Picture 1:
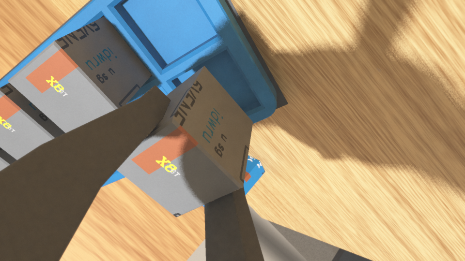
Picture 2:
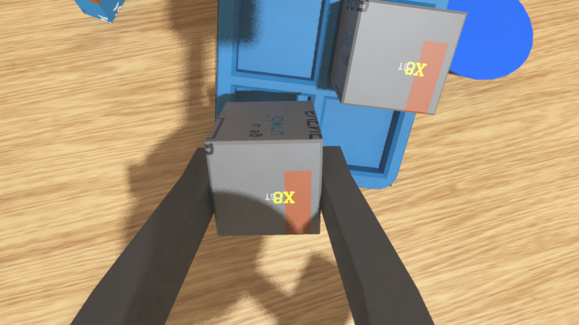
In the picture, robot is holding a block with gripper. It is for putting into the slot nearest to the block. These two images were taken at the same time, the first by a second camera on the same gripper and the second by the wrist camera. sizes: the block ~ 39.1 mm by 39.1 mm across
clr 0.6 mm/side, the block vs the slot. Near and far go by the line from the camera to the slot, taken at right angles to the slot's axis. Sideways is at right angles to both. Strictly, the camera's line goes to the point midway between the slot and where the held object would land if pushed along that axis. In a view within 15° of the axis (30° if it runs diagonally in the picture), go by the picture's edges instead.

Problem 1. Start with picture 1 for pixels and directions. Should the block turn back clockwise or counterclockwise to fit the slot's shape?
clockwise
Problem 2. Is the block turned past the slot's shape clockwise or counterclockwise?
counterclockwise
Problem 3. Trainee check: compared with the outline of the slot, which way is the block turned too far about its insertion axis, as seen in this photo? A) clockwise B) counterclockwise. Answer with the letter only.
B
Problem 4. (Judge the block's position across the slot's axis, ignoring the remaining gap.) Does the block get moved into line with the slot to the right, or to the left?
right
